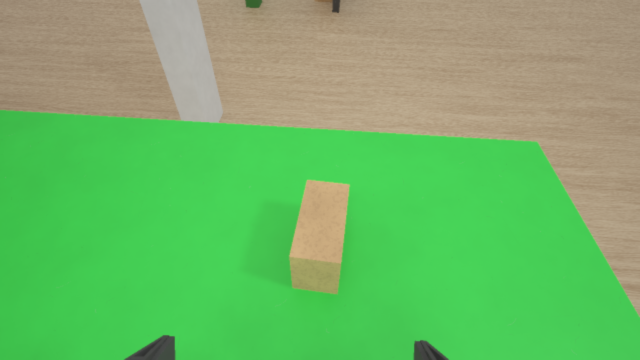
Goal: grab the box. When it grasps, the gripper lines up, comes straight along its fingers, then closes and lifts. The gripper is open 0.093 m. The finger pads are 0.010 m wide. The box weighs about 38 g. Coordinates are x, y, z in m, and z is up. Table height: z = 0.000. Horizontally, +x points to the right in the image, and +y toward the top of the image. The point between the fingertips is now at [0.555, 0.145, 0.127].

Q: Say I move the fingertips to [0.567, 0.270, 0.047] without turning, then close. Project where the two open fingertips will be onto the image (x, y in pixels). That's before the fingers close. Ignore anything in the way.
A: [264, 216] and [377, 219]

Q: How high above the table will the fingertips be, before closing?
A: 0.047 m

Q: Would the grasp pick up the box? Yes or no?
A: Yes

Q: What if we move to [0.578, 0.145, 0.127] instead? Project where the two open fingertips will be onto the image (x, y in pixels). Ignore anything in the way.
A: [233, 347] and [471, 352]

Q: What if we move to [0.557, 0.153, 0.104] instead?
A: [199, 346] and [402, 350]

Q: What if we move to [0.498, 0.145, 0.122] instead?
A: [35, 350] and [268, 355]

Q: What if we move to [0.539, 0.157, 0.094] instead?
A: [167, 344] and [359, 348]

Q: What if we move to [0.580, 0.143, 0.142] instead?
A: [231, 341] and [494, 347]

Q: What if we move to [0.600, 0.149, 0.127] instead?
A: [290, 339] and [523, 344]

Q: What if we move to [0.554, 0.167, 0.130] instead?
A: [184, 290] and [400, 294]

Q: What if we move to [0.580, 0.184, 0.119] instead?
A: [253, 268] and [444, 271]
